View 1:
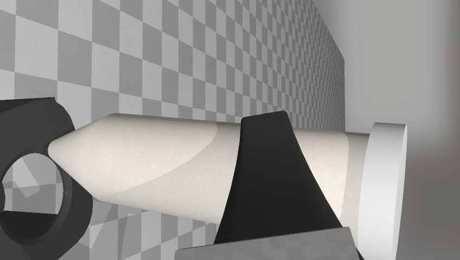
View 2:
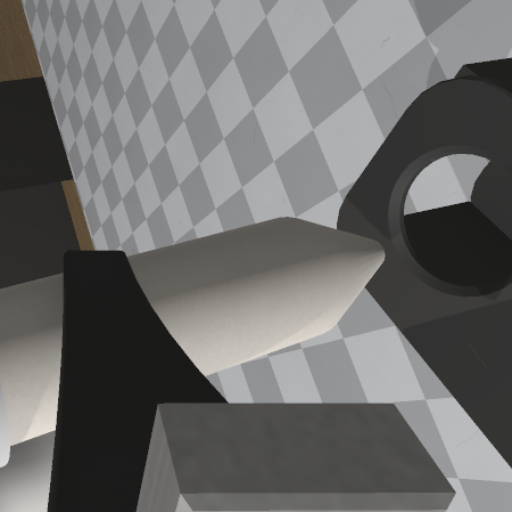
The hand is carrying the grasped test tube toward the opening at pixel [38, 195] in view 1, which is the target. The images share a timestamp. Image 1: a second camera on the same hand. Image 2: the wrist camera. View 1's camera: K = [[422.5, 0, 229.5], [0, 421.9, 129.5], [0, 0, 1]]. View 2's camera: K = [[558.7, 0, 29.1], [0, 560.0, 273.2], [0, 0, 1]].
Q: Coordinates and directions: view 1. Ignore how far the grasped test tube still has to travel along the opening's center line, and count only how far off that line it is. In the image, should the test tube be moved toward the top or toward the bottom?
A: Bottom

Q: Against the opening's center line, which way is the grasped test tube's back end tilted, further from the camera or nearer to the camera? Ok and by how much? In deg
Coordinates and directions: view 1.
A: nearer, 3°

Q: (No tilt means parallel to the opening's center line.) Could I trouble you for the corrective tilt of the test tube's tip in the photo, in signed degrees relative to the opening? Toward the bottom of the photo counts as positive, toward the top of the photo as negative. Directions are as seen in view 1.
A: +6°
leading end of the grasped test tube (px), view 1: (56, 149)
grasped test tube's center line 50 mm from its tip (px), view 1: (183, 166)
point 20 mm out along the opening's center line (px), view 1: (85, 197)
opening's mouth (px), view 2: (453, 222)
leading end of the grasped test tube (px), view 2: (371, 253)
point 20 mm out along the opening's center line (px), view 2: (379, 239)
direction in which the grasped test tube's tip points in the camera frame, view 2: [0.91, -0.23, 0.33]
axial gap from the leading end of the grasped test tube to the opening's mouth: 7.9 mm
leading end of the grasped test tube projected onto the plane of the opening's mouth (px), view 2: (397, 247)
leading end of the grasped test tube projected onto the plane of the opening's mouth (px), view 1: (38, 149)

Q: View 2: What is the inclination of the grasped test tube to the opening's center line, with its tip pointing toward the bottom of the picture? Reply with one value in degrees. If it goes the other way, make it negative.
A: -3

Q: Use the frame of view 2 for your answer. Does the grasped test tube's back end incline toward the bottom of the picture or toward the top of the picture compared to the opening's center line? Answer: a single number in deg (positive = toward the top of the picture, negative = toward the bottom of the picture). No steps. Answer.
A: -3

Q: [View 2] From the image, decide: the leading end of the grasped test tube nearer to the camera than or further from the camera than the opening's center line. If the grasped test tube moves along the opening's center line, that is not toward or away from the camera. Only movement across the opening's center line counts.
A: further
